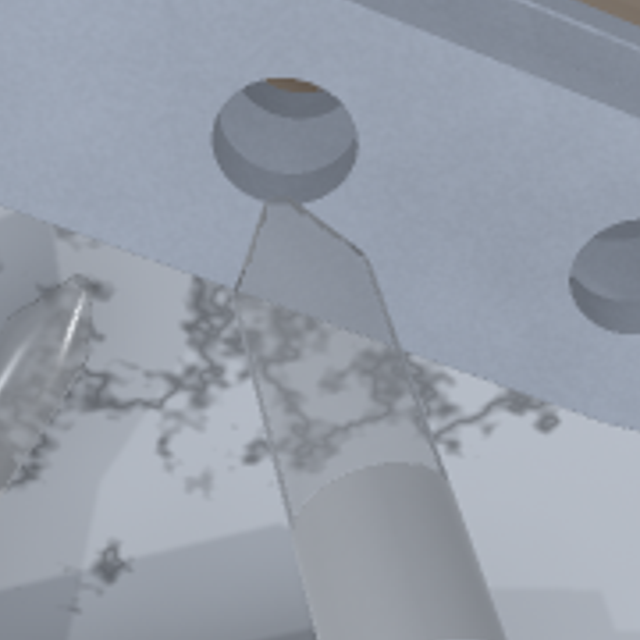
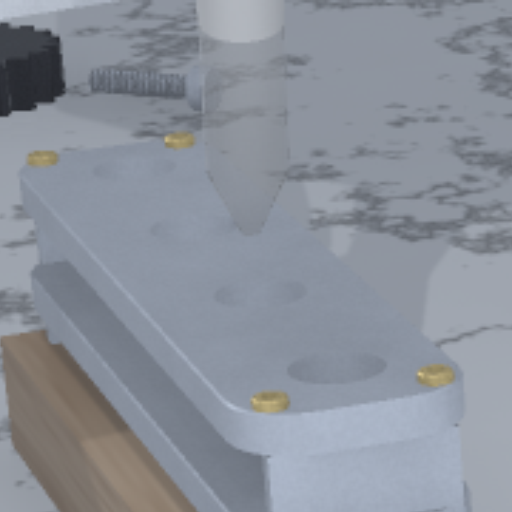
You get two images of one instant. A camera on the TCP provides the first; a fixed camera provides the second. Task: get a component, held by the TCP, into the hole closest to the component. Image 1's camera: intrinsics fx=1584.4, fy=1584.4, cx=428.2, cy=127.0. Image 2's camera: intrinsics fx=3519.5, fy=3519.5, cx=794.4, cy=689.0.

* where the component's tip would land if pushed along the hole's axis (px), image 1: (286, 152)
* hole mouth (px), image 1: (285, 142)
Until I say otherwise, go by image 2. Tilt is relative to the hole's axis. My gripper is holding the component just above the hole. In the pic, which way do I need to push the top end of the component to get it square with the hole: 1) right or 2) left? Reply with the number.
2
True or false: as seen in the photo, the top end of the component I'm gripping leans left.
False
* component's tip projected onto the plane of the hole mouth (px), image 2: (256, 295)
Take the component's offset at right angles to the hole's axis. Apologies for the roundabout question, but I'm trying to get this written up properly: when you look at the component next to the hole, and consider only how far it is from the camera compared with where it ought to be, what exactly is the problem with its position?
It's too close to the camera
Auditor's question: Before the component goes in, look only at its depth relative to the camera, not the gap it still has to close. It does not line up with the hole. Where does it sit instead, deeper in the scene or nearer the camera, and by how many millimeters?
Nearer the camera, 0.8 mm
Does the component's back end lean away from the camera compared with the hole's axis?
no
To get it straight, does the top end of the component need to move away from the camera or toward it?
Away
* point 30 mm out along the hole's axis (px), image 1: (259, 316)
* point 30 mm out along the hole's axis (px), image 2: (244, 108)
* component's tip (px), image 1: (278, 207)
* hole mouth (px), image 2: (260, 293)
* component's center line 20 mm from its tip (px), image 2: (245, 121)
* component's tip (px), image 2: (250, 230)
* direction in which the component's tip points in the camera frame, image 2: [-0.07, 0.75, 0.66]
